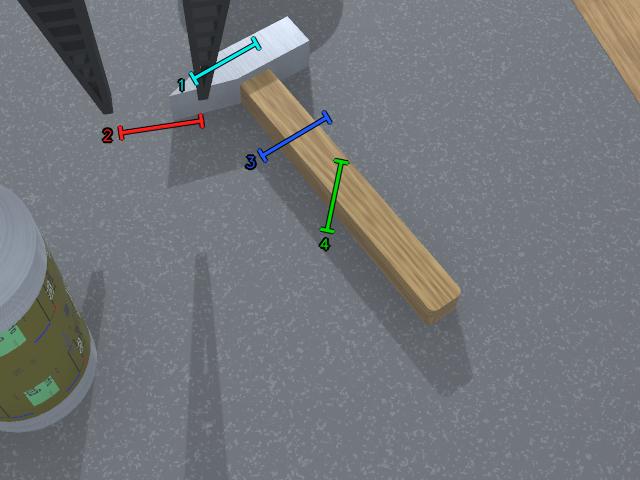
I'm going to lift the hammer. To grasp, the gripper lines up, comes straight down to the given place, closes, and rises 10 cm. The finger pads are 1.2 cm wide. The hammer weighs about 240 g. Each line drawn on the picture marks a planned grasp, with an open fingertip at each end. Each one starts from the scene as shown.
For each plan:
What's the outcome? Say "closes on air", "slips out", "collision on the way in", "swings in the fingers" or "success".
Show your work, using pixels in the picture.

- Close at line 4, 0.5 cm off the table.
Open fingertips: (327, 230) and (341, 161)
Way in: a finger hits the hammer at (331, 143).
Answer: collision on the way in

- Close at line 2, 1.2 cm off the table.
Open fingertips: (120, 132) and (201, 120)
Way in: clear.
Between the pads: nothing. They close 0.6 cm to the side of it.
Answer: closes on air
